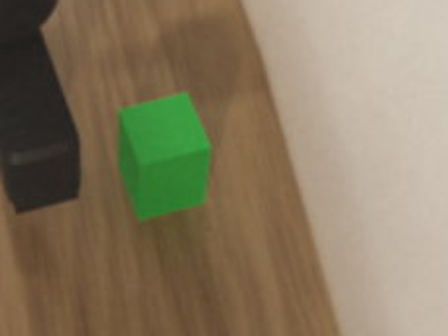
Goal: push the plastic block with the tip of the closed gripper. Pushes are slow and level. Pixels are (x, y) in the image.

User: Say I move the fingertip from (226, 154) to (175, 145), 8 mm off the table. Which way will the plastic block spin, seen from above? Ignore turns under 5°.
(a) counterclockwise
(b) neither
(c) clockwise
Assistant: a
